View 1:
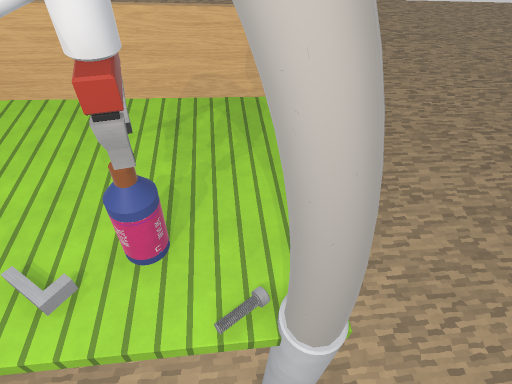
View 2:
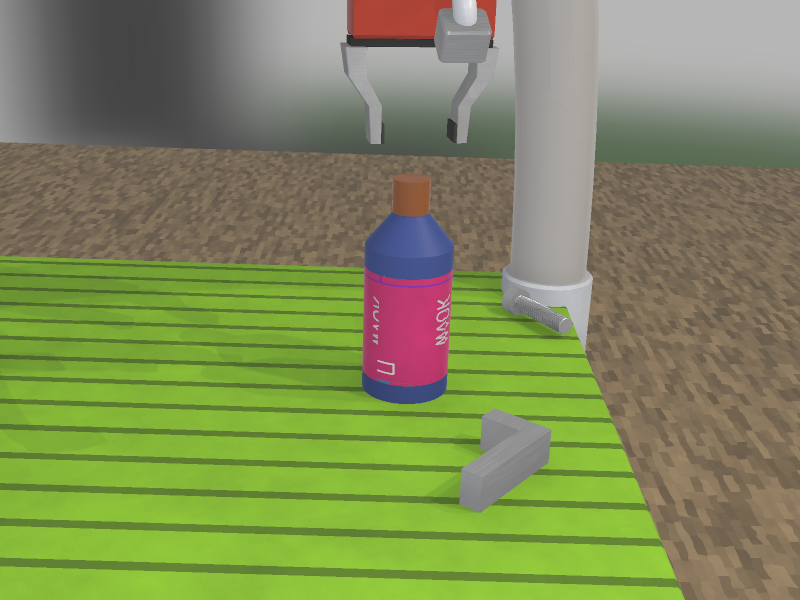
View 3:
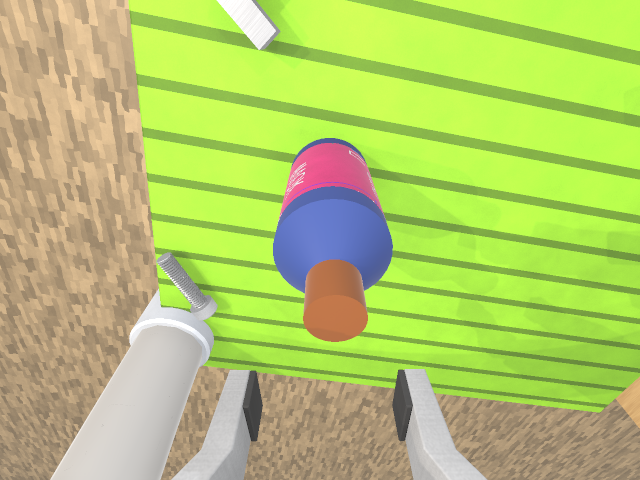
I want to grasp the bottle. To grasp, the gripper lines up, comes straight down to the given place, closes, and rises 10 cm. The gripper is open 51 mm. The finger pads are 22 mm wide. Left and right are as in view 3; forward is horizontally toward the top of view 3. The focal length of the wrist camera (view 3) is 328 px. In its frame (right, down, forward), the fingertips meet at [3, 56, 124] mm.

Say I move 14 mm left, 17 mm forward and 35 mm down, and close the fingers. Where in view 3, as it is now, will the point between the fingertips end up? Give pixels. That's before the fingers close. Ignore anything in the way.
[295, 292]

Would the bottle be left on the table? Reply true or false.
true
